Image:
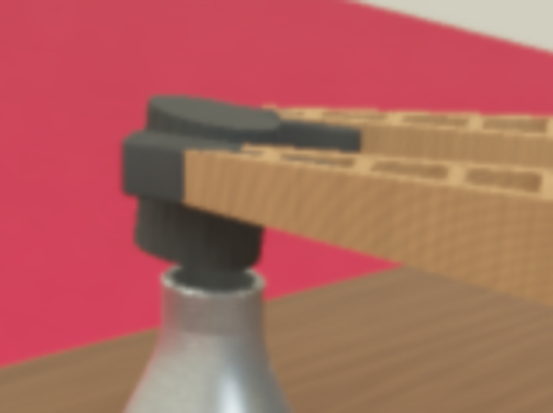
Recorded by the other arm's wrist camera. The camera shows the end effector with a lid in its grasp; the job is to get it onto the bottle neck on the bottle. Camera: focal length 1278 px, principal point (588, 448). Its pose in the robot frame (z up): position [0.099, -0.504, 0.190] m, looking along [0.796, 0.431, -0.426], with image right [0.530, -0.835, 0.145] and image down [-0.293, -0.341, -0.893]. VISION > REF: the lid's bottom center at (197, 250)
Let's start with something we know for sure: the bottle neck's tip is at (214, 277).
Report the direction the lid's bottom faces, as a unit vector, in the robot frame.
[-0.08, 0.05, -1.00]
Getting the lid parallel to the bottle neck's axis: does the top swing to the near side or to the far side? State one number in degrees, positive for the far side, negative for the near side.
-0.9
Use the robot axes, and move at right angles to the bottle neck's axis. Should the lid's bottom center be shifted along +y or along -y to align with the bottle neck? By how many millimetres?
-y, 5 mm
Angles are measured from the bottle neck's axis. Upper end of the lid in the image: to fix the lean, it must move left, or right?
left
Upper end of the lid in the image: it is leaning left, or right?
right
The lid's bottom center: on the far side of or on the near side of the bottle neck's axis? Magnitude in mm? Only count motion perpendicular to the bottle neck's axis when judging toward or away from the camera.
Unclear from this view: probably between 1 mm to the near side and 9 mm to the far side. I'd look again from closer, or from another side.
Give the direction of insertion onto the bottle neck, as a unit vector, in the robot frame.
[0.00, 0.00, -1.00]
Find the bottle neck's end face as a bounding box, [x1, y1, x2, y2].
[163, 261, 262, 294]
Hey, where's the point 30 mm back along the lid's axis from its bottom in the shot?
(214, 116)
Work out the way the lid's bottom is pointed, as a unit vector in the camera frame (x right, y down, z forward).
[-0.23, 0.89, 0.38]
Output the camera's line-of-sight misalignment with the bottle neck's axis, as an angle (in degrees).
70.6°
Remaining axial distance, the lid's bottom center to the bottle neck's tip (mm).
5 mm
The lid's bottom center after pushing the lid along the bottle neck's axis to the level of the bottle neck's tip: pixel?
(197, 271)
